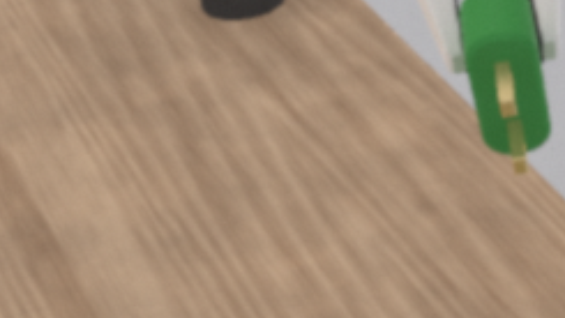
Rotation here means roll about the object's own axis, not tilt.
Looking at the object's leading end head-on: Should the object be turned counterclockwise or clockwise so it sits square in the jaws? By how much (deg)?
Clockwise, 4°
